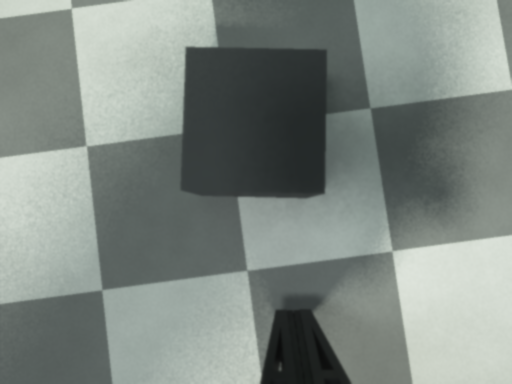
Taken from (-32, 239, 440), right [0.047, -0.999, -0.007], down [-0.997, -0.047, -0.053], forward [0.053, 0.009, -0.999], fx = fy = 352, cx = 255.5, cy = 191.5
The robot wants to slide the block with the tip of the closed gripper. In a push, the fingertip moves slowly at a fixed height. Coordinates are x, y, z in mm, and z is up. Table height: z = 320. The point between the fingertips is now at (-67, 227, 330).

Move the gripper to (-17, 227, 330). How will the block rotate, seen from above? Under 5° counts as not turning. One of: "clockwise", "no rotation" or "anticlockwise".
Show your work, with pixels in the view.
The push goes from (292, 326) to (299, 166).
In the view, it goes mostly up.
The center of mass is at (255, 133). Projected to the push's height, it's at (255, 138).
The push's line passes right of the center of mass.
Pushing up, right of the center of mass, turns it counterclockwise.
Answer: anticlockwise
